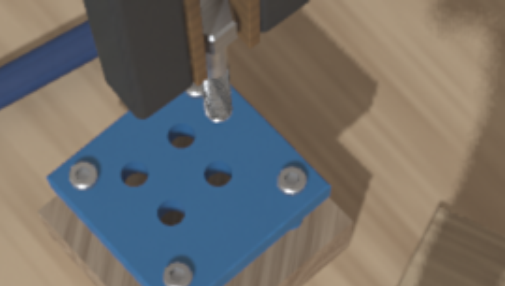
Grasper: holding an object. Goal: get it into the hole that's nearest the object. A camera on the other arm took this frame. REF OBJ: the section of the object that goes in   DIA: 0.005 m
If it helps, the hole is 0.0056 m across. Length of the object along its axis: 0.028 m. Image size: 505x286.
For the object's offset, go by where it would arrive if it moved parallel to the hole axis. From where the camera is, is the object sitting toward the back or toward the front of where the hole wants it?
back
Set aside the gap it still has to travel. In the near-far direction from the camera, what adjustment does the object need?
Move it nearer the camera.
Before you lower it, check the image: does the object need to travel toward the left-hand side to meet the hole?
Yes
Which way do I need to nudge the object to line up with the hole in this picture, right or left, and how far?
Left, 1.5 mm
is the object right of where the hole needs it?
yes
